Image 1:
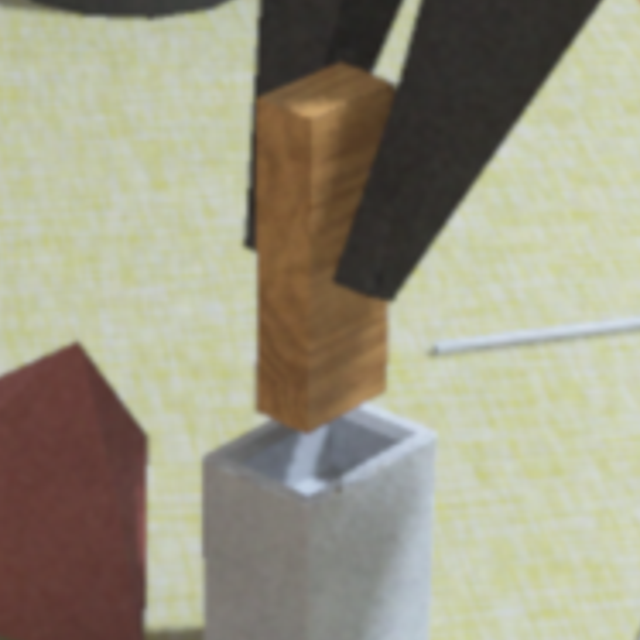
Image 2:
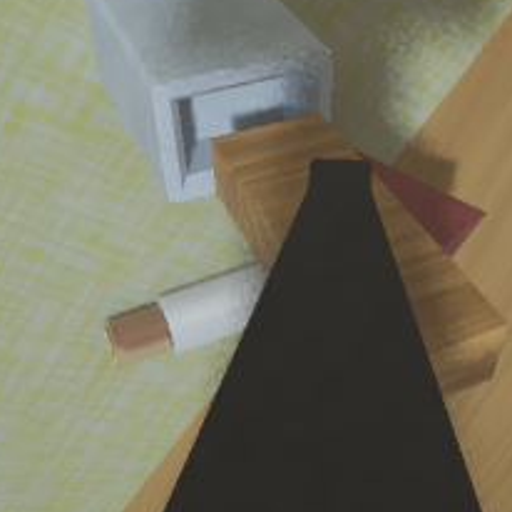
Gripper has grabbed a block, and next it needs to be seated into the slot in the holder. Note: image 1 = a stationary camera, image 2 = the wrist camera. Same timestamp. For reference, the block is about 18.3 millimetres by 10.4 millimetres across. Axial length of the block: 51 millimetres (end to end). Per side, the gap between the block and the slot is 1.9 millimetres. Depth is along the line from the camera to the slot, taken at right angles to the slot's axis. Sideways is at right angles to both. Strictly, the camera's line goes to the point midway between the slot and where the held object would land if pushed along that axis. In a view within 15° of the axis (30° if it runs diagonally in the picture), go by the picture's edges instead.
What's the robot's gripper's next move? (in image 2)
It's lined up and straight, so push it straight in.
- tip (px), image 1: (321, 401)
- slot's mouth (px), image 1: (320, 444)
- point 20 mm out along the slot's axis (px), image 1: (322, 327)
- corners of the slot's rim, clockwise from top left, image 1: (236, 455), (332, 403), (402, 433), (307, 487)
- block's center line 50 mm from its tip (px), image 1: (326, 97)
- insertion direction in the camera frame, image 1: [-0.05, 0.89, 0.45]
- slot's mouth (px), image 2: (249, 129)
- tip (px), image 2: (267, 152)
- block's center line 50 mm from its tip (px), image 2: (432, 370)
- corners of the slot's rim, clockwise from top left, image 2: (181, 105), (310, 76), (309, 149), (190, 180)
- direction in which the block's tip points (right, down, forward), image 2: [-0.45, -0.64, 0.62]
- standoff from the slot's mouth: 7 mm
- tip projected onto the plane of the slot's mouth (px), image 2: (249, 128)
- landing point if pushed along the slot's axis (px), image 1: (321, 444)

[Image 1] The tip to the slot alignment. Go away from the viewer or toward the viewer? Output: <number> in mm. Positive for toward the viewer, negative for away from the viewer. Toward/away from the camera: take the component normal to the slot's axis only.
0
